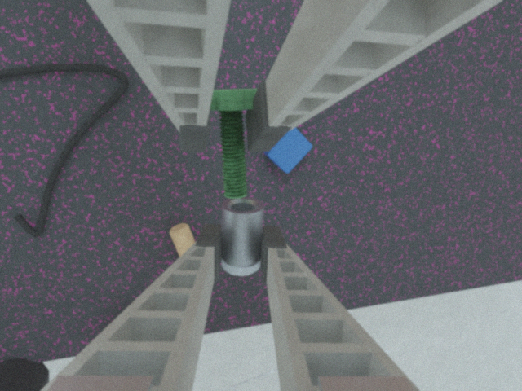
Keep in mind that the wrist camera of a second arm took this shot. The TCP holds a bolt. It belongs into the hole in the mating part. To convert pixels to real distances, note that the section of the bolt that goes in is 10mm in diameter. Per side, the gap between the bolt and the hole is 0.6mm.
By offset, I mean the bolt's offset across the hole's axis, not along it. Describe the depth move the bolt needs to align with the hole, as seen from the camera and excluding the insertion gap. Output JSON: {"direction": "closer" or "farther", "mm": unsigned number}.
{"direction": "farther", "mm": 4.6}
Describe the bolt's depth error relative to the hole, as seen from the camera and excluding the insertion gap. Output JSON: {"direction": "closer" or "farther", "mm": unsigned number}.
{"direction": "closer", "mm": 4.6}
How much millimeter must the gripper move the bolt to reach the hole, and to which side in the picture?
3.3 mm to the right
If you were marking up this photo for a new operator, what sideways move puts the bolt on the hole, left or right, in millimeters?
Right, 3.3 mm
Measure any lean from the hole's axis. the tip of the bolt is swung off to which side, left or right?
right
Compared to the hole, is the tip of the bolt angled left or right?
Right.
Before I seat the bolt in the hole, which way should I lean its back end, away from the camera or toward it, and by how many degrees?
Toward the camera, by 3 degrees.
